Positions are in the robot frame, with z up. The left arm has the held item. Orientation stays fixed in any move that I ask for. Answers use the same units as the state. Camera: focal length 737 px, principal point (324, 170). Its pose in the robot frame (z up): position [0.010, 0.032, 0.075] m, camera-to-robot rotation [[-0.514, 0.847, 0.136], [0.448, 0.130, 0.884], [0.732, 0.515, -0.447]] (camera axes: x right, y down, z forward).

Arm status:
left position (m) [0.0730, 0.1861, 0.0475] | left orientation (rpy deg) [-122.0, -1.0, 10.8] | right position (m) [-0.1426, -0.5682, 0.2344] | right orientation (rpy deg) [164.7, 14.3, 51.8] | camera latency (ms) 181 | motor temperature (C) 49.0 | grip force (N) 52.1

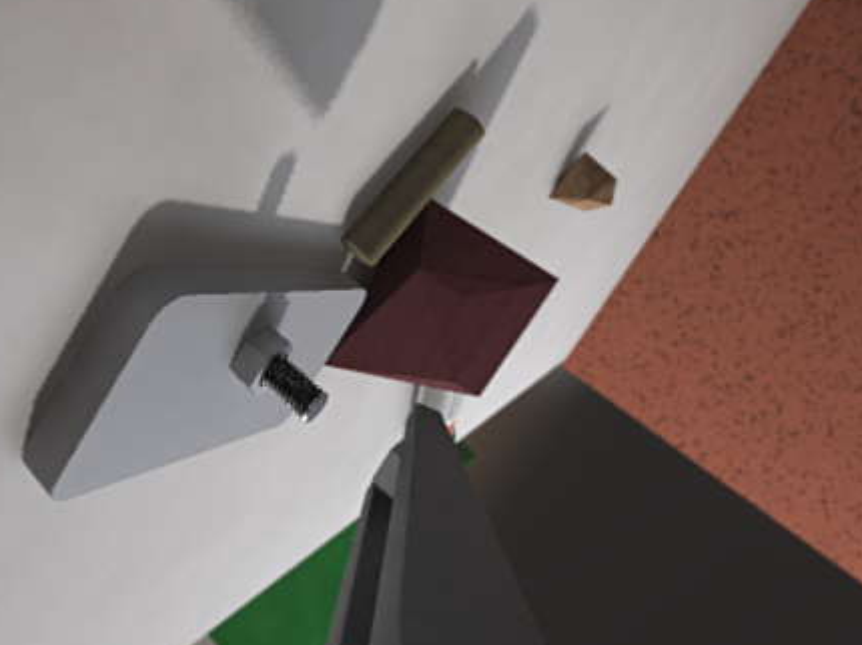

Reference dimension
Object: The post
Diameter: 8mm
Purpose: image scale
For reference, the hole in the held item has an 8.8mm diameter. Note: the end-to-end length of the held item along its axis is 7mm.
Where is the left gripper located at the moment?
[0.0730, 0.1861, 0.0475]

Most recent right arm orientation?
[164.7, 14.3, 51.8]

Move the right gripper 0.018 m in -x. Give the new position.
[-0.1606, -0.5682, 0.2344]
